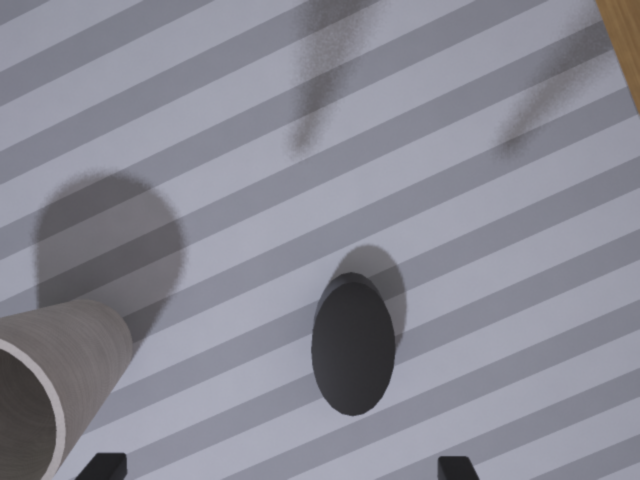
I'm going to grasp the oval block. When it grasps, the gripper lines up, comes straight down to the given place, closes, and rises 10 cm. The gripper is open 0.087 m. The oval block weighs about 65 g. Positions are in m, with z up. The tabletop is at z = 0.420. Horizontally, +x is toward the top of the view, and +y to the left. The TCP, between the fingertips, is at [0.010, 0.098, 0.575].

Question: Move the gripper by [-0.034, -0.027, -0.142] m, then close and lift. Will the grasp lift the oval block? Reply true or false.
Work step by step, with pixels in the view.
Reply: Open fingertips: [276, 382] and [430, 383]
Their height above the table: 0.013 m
Way in: clear.
The fingers overlap it by 0.016 m from their tips.
Width at the pads: 0.034 m
Once gripped, the pads press on it about 25° from head-on.
Weight: about 65 g
Center of mass: [352, 341], 0.024 m horizontally from the middle of where it's gripped
The pads can hold that.
Answer: true

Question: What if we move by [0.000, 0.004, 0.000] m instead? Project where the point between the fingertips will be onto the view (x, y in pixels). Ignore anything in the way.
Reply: [266, 466]

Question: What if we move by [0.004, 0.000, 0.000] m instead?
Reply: [281, 452]

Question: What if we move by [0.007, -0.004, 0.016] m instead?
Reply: [292, 473]
